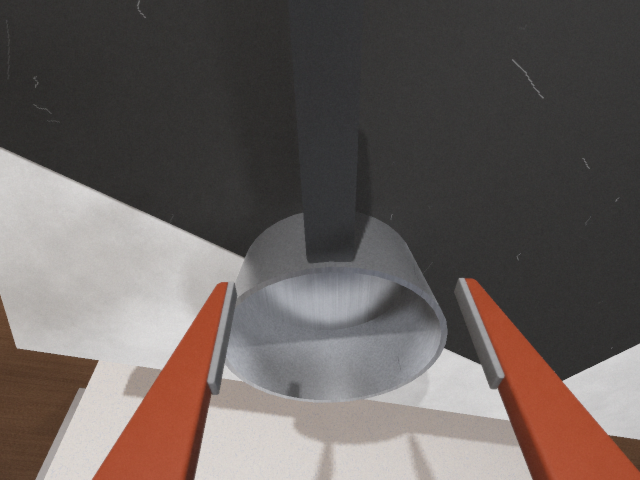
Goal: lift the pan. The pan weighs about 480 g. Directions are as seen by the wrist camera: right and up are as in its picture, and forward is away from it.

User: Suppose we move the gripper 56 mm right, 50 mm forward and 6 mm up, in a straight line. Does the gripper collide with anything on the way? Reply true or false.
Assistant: false

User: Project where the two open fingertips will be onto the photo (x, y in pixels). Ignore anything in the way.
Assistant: (386, 259) and (542, 257)

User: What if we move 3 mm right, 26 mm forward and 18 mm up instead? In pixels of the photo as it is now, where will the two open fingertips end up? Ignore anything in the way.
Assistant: (259, 233) and (441, 231)

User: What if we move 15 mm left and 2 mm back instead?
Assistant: (185, 288) and (409, 285)

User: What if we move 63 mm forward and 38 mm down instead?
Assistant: (264, 351) and (410, 348)

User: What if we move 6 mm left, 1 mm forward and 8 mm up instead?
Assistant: (219, 261) and (437, 258)

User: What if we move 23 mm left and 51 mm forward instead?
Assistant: (209, 273) and (365, 271)

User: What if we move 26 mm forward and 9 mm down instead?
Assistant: (250, 304) and (432, 301)

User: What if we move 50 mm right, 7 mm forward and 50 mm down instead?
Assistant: (389, 434) and (596, 430)

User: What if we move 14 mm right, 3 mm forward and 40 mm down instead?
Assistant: (280, 409) and (495, 405)
